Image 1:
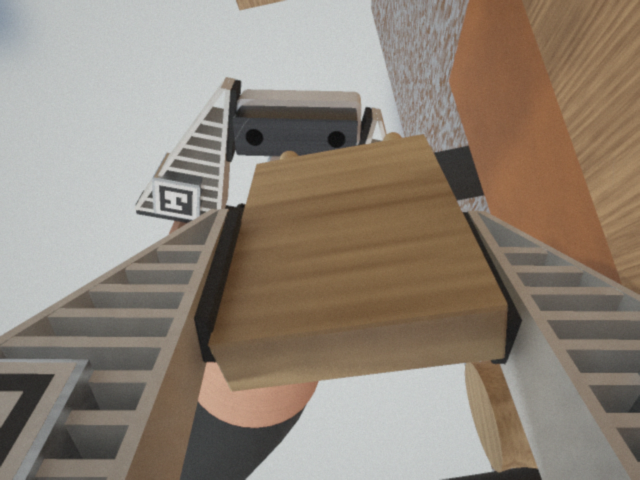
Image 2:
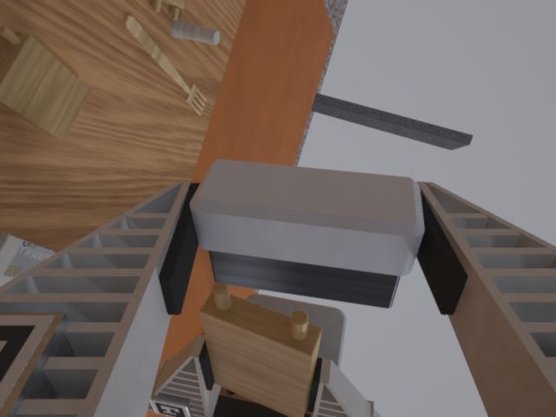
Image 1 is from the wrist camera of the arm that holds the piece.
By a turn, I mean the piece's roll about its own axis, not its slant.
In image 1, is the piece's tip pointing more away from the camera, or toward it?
away

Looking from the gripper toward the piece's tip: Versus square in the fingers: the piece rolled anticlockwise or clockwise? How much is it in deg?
11° anticlockwise
